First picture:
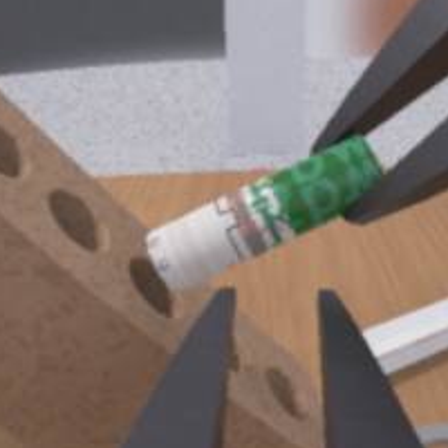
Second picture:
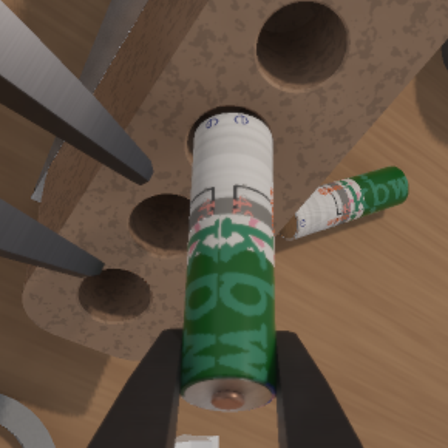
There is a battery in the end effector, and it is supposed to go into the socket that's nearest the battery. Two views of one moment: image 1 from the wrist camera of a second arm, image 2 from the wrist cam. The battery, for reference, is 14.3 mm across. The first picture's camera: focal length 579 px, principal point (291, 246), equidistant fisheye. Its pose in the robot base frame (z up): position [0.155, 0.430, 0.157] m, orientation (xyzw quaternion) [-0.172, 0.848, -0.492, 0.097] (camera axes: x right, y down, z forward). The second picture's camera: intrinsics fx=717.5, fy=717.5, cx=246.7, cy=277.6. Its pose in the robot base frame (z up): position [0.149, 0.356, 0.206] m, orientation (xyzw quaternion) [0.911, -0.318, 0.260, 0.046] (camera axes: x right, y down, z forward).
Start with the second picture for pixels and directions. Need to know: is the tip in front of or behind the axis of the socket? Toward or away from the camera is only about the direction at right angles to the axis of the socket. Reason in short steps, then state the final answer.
The second picture: tip at (233, 139), socket at (229, 145)
The first picture: tip at (161, 264), socket at (156, 286)
Let g be the gap along the axis, d the offset away from the second picture's camera, and s the offset to the right in the second picture
s ≈ 0.9 mm
In the second picture it looks -1.0 mm out along the axis: 0.52 g + 0.85 d - 0.01 s = -1.0
In the first picture it looks 3.8 mm out along the axis: 0.9 g + 0.39 d + 0.19 s = 3.8
Solving: g = 6.2 mm, d = -4.9 mm
Answer: in front
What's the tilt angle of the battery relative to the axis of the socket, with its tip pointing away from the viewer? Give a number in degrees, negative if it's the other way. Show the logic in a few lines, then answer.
If it were straight, the battery would be seen about 31° from end-on
It's seen about 48° from end-on
Its back end leans 48 - 31 = 17° away from the viewer, so its tip points toward the viewer
Answer: -17
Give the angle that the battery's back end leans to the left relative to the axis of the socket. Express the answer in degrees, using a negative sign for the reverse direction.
+8
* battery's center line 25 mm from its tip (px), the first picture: (267, 214)
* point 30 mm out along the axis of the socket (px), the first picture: (257, 203)
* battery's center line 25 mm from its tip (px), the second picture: (230, 253)
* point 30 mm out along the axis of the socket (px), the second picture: (243, 241)
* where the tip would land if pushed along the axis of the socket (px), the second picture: (230, 122)
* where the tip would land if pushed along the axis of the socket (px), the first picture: (141, 281)
